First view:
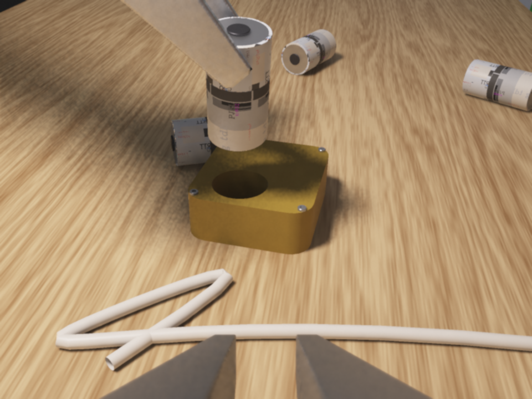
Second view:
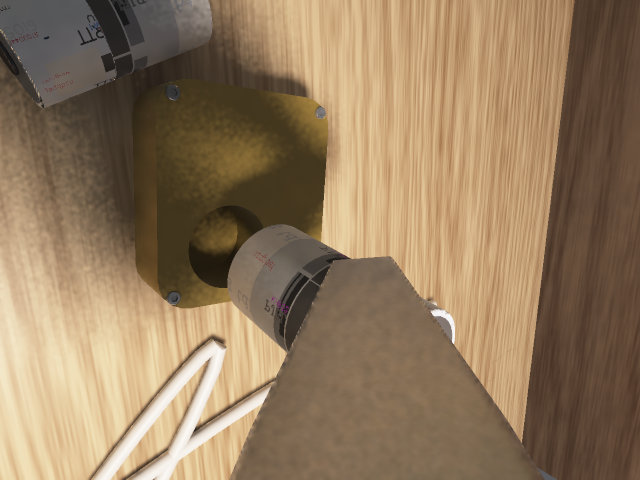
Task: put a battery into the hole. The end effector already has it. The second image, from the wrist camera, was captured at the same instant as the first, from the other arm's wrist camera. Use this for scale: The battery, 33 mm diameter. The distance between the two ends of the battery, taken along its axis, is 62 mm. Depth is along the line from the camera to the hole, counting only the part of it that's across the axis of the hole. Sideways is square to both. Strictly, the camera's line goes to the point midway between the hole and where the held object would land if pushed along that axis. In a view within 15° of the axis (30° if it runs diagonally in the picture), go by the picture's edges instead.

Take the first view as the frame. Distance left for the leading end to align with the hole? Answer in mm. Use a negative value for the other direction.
-1
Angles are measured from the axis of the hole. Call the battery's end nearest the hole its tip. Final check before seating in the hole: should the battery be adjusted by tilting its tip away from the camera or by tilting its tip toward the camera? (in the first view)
It should be adjusted by tilting its tip 10° toward the camera.
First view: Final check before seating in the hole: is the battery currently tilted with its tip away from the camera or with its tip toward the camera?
It is tilted with its tip 10° away from the camera.
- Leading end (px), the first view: [237, 133]
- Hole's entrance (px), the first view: [240, 183]
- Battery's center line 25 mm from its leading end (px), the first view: [237, 95]
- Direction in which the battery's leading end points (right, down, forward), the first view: [-0.04, 0.73, 0.68]
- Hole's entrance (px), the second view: [229, 247]
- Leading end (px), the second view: [270, 270]
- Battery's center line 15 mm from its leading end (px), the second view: [297, 289]
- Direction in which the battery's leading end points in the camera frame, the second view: [-0.64, -0.35, 0.69]
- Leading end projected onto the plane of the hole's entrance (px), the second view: [227, 249]
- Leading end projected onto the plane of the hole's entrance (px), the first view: [237, 184]
